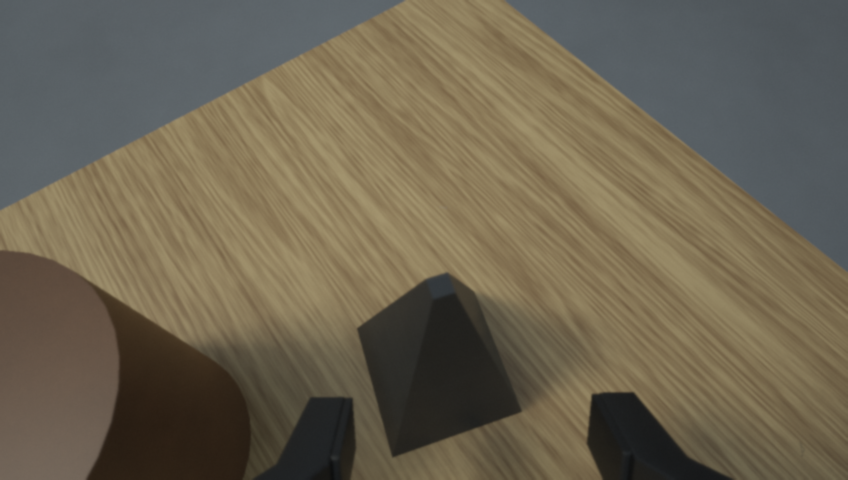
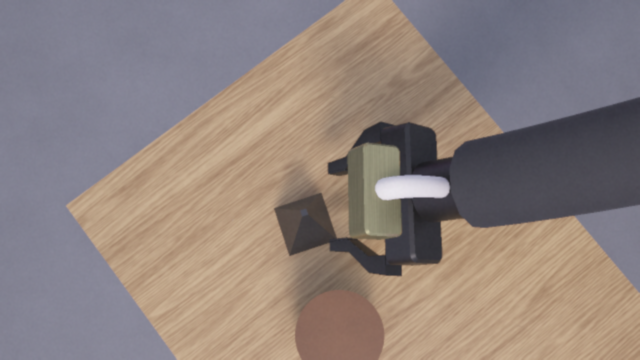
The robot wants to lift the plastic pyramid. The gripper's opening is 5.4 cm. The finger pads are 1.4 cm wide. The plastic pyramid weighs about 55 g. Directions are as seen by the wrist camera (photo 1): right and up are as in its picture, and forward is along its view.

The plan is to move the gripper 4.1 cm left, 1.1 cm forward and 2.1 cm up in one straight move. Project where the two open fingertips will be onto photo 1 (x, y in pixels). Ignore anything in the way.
(197, 324) and (410, 321)

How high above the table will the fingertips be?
5.6 cm

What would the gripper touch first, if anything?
The cylinder
